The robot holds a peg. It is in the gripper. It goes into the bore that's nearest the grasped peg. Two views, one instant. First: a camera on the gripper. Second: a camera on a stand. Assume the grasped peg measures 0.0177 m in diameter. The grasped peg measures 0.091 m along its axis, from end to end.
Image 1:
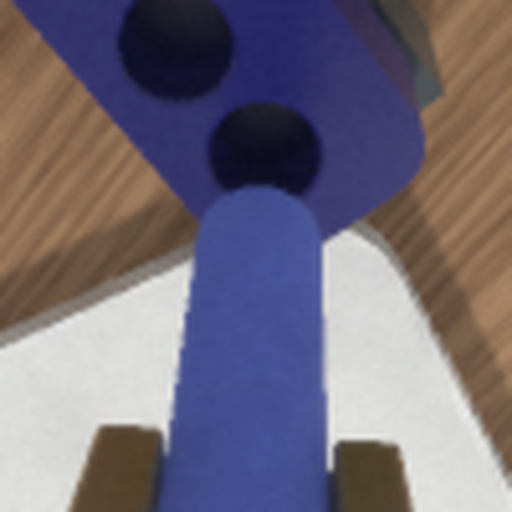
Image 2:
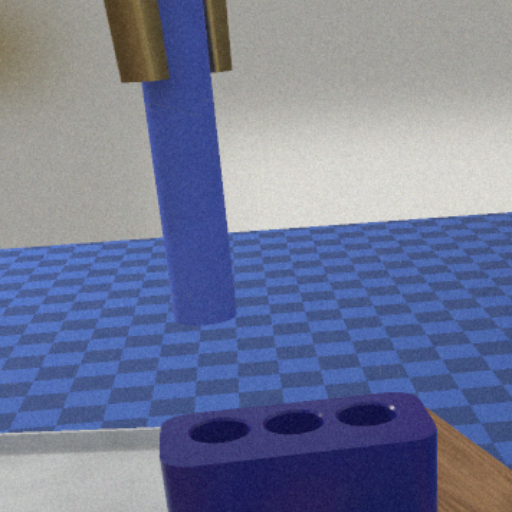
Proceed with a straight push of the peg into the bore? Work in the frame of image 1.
Yes. It's lined up and straight, so push it straight in.
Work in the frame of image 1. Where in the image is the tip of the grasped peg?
[259, 245]
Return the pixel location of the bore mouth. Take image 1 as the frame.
[264, 157]
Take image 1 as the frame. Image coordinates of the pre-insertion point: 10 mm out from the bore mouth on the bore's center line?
[262, 179]
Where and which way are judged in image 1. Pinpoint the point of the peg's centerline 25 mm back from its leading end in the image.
[254, 324]
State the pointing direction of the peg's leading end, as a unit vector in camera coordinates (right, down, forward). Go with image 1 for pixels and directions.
[0.00, -0.49, 0.87]
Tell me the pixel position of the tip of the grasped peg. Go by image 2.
[205, 315]
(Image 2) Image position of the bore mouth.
[220, 429]
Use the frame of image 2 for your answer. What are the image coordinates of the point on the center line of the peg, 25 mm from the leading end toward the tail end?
[194, 227]
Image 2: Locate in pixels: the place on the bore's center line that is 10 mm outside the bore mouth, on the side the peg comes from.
[216, 398]
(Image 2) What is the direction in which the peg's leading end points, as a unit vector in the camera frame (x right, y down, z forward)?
[0.05, 0.89, 0.45]
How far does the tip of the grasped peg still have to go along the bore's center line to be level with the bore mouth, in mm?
35.5 mm
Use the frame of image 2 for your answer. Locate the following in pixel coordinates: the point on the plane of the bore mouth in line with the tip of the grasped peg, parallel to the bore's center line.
[219, 429]
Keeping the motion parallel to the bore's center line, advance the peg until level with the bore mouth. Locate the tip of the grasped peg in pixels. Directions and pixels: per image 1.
[265, 157]
